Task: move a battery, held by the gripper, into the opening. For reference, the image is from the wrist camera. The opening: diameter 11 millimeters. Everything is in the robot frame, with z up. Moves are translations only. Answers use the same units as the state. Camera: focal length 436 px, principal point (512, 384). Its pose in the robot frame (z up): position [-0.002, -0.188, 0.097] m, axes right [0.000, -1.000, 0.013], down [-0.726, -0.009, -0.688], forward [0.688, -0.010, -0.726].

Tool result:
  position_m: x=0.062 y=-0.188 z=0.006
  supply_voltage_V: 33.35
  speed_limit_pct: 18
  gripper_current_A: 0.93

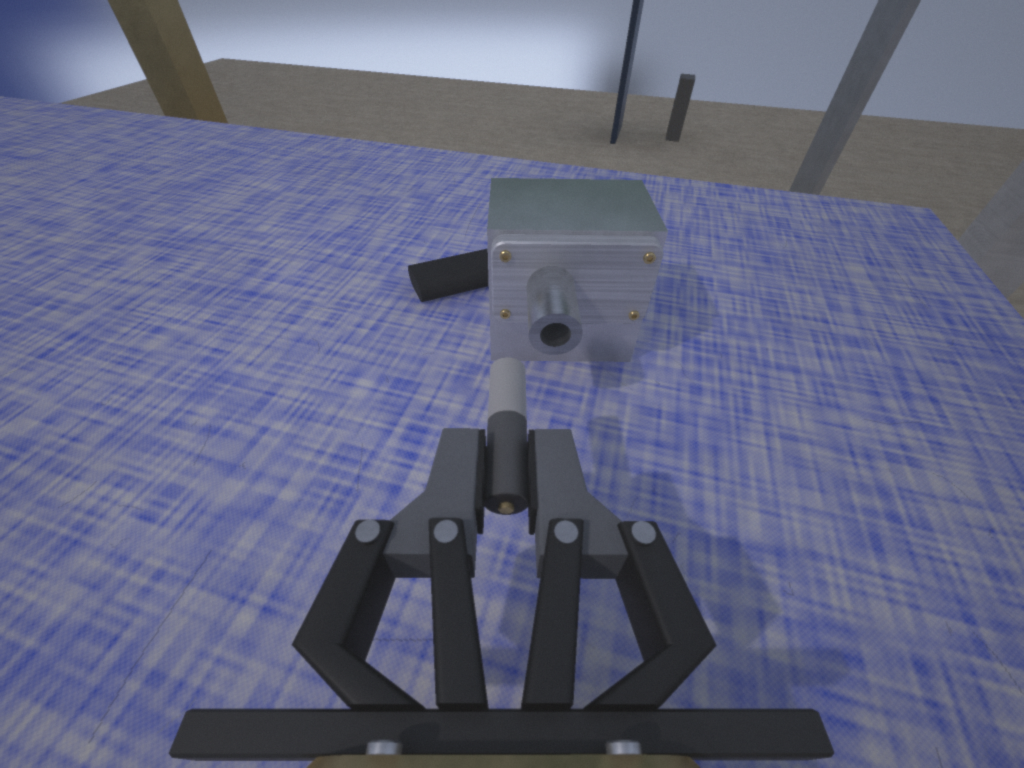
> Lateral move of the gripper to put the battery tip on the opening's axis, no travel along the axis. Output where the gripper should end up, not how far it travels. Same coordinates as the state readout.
x=0.062 y=-0.205 z=-0.002
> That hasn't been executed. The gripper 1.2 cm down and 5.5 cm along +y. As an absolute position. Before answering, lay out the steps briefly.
Now at x=0.062 y=-0.188 z=0.006
Move by x=0.000 y=0.055 z=-0.012
x: 0.062 + 0.000 = 0.062
y: -0.188 + 0.055 = -0.133
z: 0.006 - 0.012 = -0.006
Answer: x=0.062 y=-0.133 z=-0.006
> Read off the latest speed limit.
18%
